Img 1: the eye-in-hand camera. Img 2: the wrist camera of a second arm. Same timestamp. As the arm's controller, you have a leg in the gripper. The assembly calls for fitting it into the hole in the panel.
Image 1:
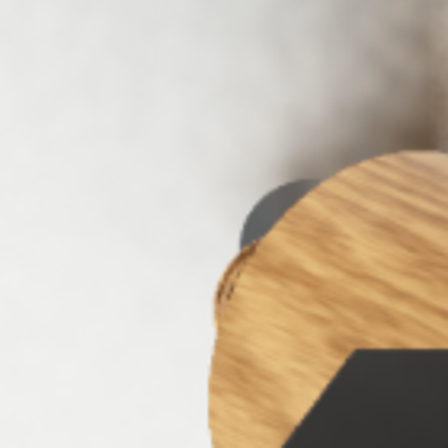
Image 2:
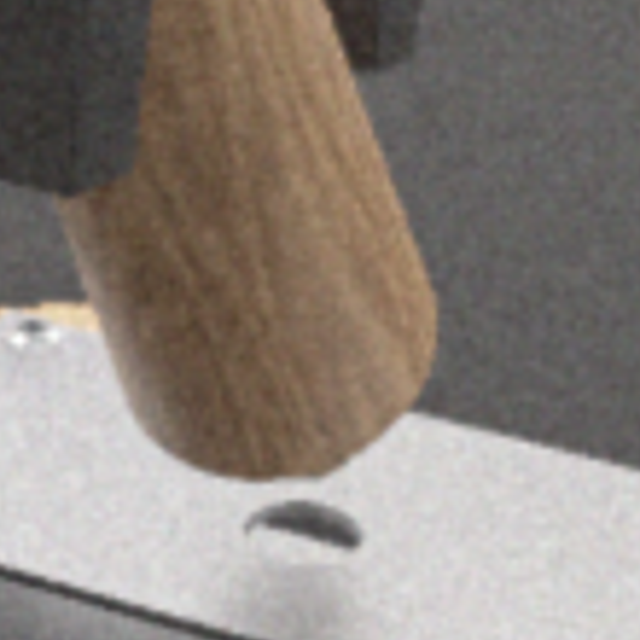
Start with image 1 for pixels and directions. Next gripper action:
Swing the leg's tail end 32 degrees left and 13 degrees away from the camera, pivoting on its leading end. Shift the leg 1.8 mm right and 1.7 mm towards the camera. Then slide it straight in.
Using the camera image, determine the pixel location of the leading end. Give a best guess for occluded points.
[267, 297]
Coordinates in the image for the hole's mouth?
[307, 247]
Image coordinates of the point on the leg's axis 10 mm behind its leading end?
[332, 326]
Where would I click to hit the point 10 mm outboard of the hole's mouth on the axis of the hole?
[296, 285]
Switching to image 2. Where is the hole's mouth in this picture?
[303, 532]
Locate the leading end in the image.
[310, 436]
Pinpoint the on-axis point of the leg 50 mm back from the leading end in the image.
[199, 128]
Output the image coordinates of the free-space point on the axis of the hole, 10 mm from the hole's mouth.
[311, 441]
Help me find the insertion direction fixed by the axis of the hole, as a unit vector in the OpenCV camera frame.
[-0.05, 0.87, 0.50]
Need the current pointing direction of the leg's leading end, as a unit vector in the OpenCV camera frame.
[0.19, 0.48, 0.86]
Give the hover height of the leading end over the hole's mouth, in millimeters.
9.1 mm
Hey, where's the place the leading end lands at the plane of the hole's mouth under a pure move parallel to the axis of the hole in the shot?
[303, 518]
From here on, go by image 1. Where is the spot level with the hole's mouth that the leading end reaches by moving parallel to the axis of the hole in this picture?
[279, 261]
